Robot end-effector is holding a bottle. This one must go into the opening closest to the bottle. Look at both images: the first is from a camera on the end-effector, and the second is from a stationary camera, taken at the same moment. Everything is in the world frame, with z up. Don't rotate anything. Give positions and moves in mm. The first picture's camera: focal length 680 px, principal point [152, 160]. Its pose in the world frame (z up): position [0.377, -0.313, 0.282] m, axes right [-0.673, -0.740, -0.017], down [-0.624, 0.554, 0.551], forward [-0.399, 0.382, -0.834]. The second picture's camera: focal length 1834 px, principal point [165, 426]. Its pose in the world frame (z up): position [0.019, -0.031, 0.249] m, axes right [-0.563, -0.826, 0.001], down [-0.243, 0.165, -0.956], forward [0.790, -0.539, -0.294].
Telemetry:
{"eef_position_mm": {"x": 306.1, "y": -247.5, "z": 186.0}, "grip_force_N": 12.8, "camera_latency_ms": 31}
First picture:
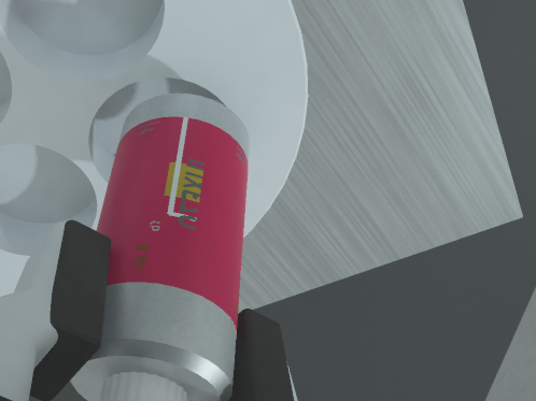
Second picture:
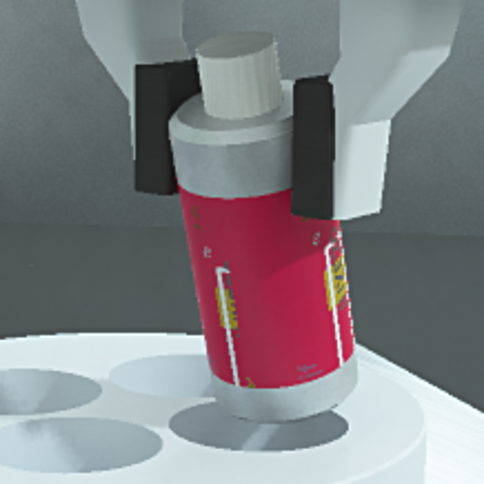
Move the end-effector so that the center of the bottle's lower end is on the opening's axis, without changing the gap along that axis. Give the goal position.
{"x": 305.2, "y": -239.4, "z": 186.0}
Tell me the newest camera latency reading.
31 ms
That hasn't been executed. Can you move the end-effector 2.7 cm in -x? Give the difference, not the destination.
{"x": -27.0, "y": 0.0, "z": 0.0}
